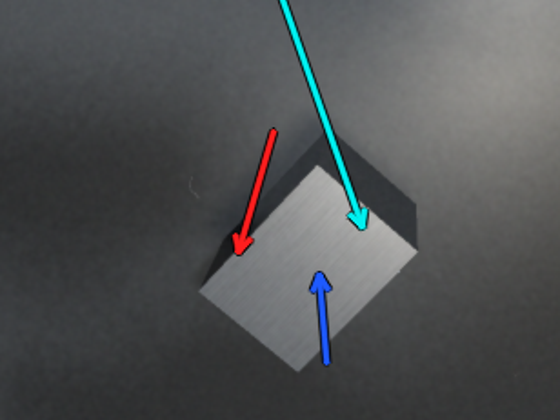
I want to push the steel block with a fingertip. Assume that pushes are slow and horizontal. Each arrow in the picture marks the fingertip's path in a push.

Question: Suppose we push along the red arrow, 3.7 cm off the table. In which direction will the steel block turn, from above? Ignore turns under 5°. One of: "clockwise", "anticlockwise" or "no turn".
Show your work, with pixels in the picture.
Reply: The push goes from (273, 131) to (238, 251).
In the picture, it goes mostly down.
The center of mass is at (313, 245). Projected to the push's height, it's at (309, 265).
The push's line passes left of the center of mass.
Pushing down, left of the center of mass, turns it counterclockwise.
Answer: anticlockwise
